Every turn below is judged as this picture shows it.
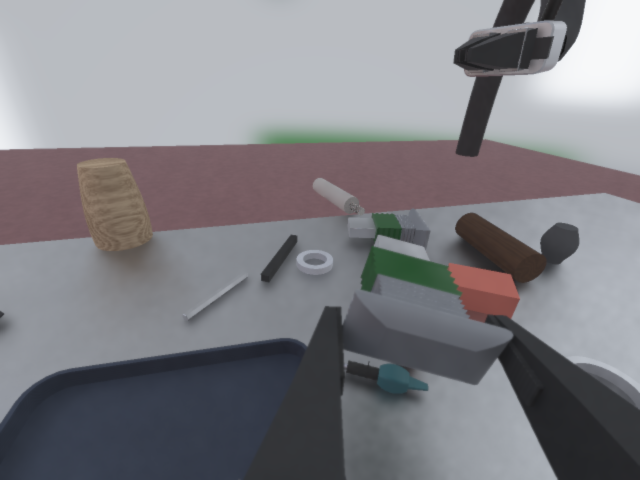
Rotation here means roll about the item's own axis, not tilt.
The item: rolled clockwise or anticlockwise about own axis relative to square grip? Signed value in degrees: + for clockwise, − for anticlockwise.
11
